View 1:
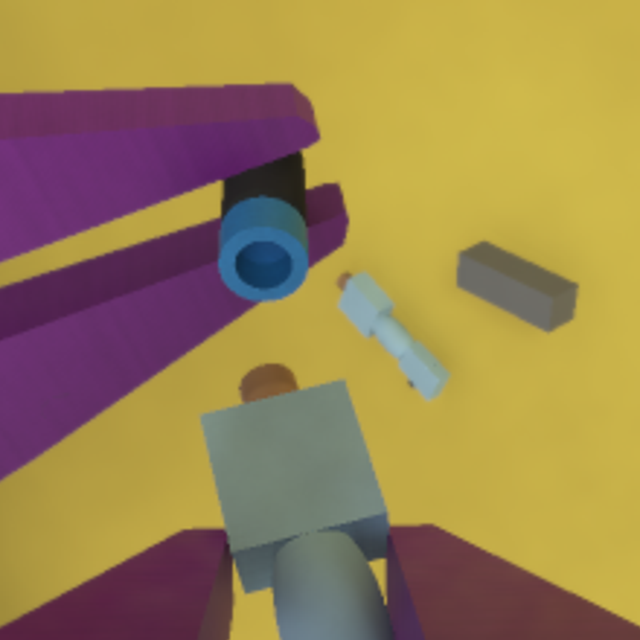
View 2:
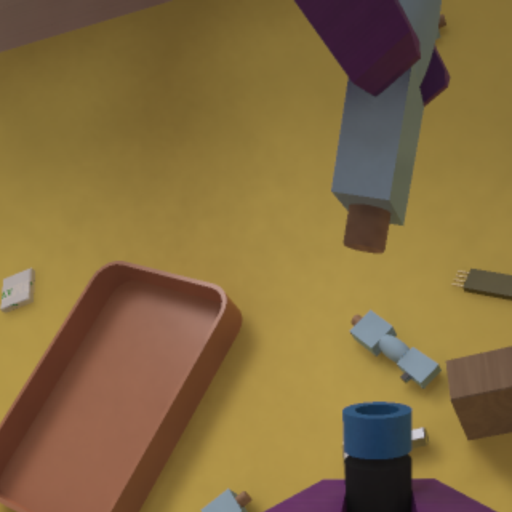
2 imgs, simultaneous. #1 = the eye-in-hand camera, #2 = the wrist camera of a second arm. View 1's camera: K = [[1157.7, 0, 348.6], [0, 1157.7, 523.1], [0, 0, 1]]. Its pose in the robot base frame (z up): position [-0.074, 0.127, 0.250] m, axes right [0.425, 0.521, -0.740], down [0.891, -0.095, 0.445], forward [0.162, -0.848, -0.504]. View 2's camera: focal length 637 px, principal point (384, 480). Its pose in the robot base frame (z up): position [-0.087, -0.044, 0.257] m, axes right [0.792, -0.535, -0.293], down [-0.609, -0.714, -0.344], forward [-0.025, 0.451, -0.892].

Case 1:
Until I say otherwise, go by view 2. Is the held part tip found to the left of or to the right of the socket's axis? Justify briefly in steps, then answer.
Leading end at (363, 248), socket at (377, 409)
Gap along the axis ≈ 23.1 mm
Pushed straight in, it lands at (367, 408)
Its miss has a component of 9.7 px to the left
Scale that way ≈ 6.52 px/mm
Offset = 9.7 / 6.52 = 1.5 mm
=> left
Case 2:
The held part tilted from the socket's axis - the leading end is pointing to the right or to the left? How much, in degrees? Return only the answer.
left, 11°
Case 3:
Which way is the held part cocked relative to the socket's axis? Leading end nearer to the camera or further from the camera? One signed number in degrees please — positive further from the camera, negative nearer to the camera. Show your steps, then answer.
If it were straight, the held part would be seen about 90° from end-on
It's seen about 98° from end-on
Its tail end leans 98 - 90 = 8° further from the camera, so its leading end points nearer to the camera
=> -8
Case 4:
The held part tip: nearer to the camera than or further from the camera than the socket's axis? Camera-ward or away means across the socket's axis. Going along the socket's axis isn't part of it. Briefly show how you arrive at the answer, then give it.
View 2: leading end at (363, 248), socket at (377, 409)
View 1: leading end at (266, 382), socket at (263, 265)
Let g be the gap along the axis, d the offset away from view 2's camera, and s the offset to the right in view 2
s ≈ -1.5 mm
In view 2 it looks 22.7 mm out along the axis: 0.97 g + 0.24 d = 22.7
In view 1 it looks 0.4 mm across the axis (right is positive): 0.94 d + 0.35 s = 0.4
Solving: g = 23.2 mm, d = 1.0 mm
=> further
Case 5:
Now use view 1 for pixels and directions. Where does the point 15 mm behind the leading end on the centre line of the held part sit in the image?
(298, 496)
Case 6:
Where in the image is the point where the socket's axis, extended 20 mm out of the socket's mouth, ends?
(263, 375)
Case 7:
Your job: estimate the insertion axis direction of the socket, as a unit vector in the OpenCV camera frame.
[-0.05, -0.74, 0.67]
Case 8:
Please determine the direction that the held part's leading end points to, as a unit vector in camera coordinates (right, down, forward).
[-0.24, -0.80, 0.54]
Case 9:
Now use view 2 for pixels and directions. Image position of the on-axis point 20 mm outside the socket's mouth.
(374, 272)
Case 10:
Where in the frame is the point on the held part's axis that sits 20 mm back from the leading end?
(388, 96)
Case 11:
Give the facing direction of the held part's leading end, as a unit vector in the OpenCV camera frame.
[-0.17, 0.97, 0.19]
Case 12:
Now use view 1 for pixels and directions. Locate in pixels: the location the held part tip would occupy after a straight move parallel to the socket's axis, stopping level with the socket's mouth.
(267, 253)
